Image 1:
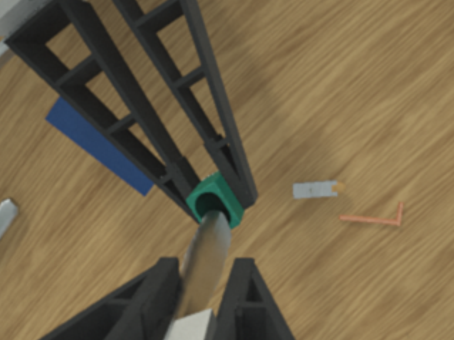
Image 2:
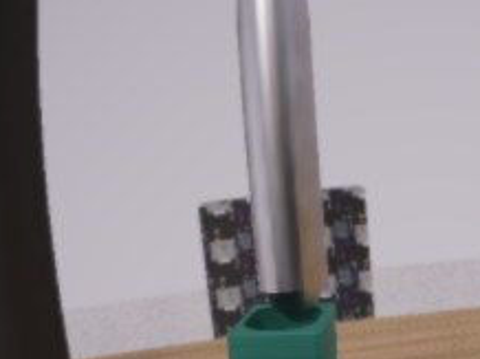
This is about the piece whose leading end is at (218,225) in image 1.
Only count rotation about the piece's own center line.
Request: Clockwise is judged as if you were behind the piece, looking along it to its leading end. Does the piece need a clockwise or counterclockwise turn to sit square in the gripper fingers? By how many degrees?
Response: Clockwise, 21°
